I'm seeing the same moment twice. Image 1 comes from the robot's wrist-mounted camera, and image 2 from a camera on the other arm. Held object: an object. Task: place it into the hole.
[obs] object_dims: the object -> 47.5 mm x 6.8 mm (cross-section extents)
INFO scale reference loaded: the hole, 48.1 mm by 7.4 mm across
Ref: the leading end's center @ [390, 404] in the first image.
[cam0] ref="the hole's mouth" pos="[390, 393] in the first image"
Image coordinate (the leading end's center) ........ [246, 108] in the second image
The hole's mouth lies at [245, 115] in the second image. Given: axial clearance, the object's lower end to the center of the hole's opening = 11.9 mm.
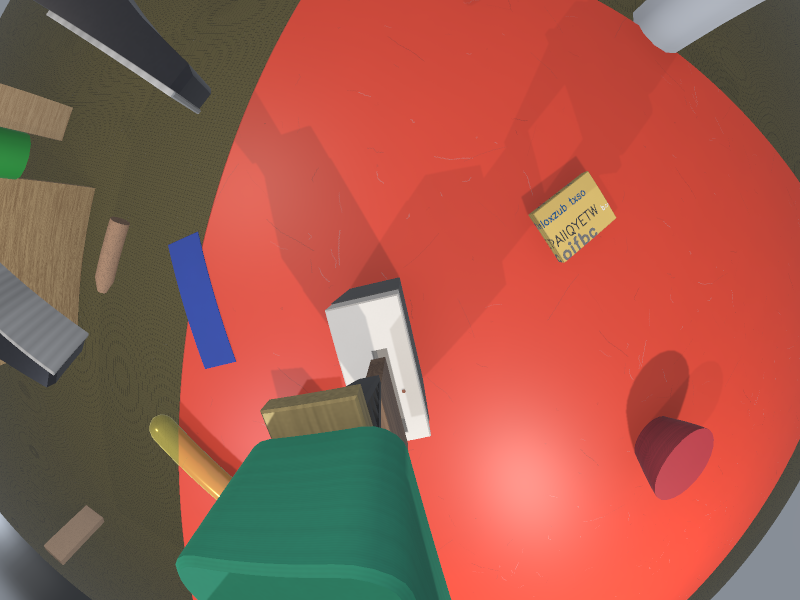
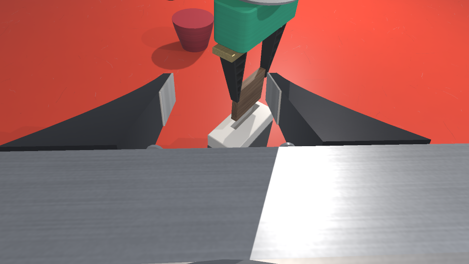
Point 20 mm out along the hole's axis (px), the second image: [247, 102]
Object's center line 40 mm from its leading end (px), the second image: [250, 79]
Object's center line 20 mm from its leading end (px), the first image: [388, 424]
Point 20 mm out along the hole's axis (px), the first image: [389, 411]
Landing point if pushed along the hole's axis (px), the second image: [245, 115]
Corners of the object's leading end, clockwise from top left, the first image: [370, 359], [385, 356], [408, 443], [394, 445]

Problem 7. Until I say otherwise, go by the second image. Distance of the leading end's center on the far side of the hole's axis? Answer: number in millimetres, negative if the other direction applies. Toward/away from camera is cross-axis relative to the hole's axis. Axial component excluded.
0
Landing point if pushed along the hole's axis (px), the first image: [390, 393]
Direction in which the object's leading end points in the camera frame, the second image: [-0.05, 0.66, 0.75]

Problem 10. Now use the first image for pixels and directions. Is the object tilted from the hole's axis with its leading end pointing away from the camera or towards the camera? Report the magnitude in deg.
0 degrees
